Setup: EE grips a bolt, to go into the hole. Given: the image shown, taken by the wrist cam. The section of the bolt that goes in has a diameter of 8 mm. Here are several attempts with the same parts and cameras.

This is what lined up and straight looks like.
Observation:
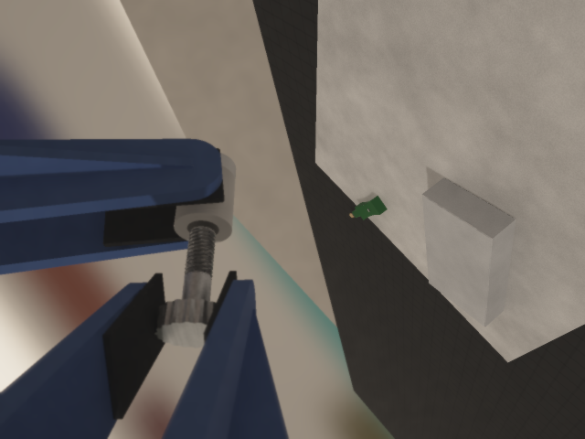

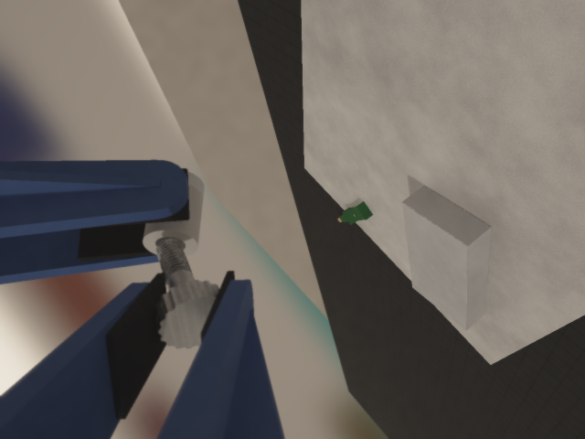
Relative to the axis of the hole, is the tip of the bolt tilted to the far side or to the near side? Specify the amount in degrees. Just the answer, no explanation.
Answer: Far side, 23 degrees
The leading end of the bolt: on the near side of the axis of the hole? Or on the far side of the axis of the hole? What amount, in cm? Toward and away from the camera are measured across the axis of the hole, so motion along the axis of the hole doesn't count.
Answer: Near side, 0.47 cm
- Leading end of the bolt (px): [168, 247]

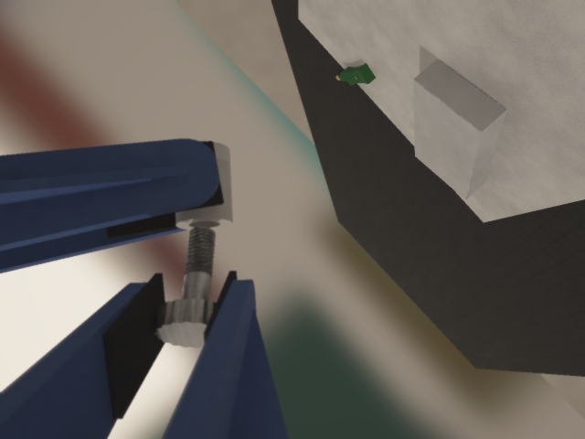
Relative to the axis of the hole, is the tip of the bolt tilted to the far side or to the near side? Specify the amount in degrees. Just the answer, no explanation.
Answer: Far side, 20 degrees
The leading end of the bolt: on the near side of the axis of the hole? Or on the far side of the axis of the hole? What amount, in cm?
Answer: Near side, 0.35 cm
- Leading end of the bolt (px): [202, 232]
